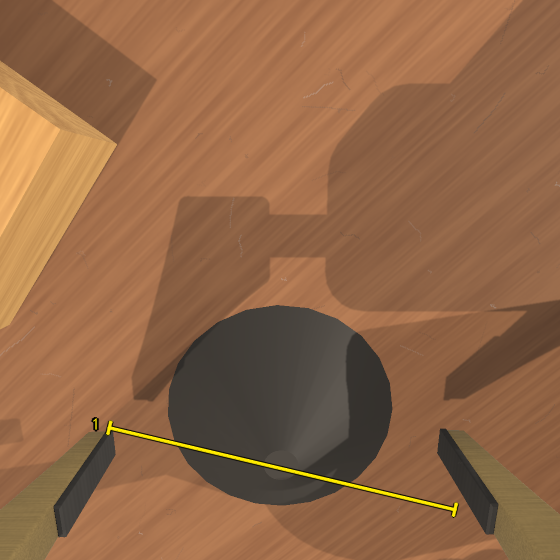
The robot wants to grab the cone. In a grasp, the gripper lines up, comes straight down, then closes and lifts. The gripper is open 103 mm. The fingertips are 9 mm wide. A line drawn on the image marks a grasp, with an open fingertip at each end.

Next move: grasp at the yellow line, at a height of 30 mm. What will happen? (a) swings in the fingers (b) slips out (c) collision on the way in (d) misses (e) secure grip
d
